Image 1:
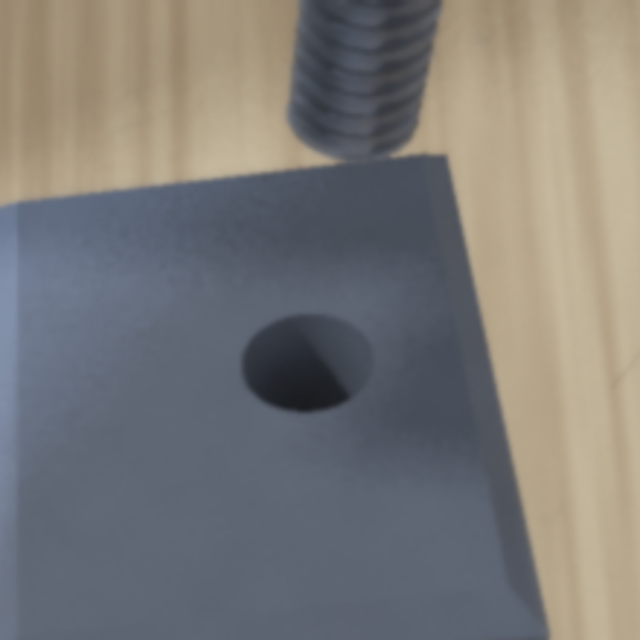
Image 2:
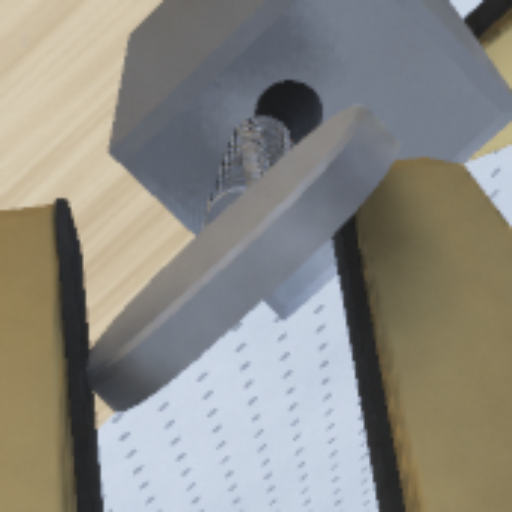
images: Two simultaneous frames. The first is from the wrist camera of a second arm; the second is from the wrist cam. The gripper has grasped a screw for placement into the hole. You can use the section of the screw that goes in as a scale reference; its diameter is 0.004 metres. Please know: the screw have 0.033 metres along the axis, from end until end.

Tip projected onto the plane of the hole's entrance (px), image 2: [256, 108]
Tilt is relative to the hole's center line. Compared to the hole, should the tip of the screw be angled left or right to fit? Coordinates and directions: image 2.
Left.
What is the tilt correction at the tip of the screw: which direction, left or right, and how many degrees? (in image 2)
Left, 3°
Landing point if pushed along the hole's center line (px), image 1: [353, 328]
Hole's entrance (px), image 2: [288, 113]
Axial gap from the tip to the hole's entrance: 8.6 mm
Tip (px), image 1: [351, 120]
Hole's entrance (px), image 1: [307, 362]
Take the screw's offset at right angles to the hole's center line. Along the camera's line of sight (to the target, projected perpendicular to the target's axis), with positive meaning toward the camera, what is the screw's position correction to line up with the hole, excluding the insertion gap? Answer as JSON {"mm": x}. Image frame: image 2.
{"mm": -0.7}
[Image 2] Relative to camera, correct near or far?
Far
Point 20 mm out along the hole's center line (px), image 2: [307, 214]
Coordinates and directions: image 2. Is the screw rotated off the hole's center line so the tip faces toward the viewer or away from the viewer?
Away
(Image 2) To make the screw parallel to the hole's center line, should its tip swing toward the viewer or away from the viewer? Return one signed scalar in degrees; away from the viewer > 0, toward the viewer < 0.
-7
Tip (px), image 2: [261, 146]
